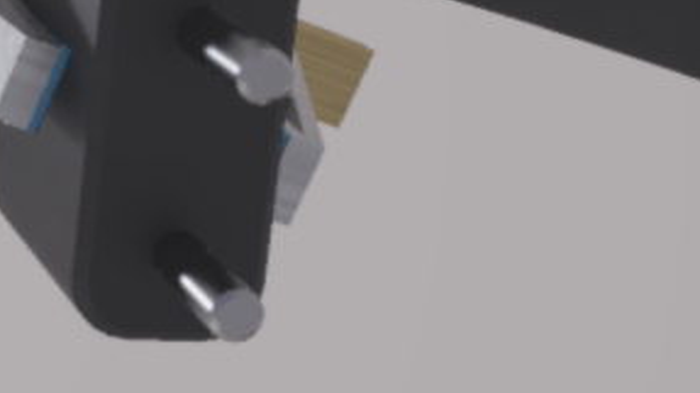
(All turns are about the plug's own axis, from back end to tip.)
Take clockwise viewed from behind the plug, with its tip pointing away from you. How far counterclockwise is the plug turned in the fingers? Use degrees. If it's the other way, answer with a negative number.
-18.1
